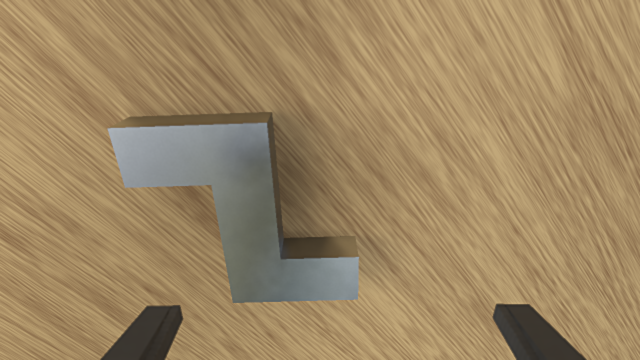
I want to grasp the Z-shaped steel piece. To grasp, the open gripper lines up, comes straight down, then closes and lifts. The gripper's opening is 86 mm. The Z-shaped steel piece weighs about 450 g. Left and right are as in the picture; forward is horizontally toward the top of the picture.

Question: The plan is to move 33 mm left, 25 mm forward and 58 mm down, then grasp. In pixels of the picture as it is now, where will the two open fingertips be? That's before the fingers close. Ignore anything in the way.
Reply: (139, 153) and (356, 152)

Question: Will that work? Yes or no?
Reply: No
